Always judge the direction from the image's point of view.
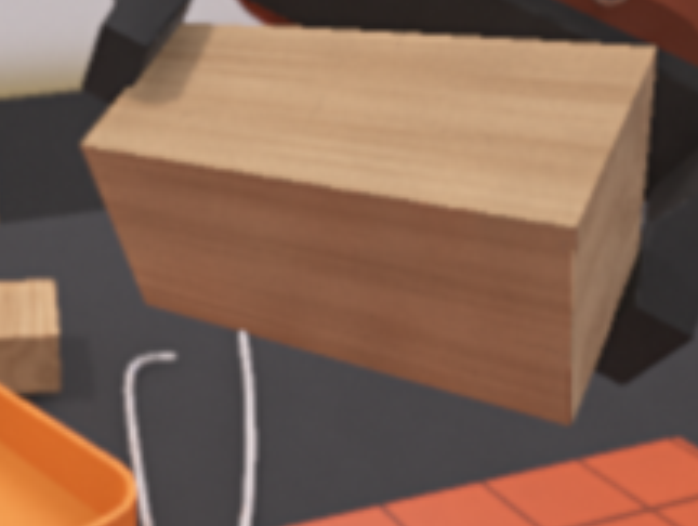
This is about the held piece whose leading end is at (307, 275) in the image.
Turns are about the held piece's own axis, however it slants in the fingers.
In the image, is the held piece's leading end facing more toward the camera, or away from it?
Toward
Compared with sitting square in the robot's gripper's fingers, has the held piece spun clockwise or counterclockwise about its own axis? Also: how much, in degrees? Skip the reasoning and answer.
32° counterclockwise
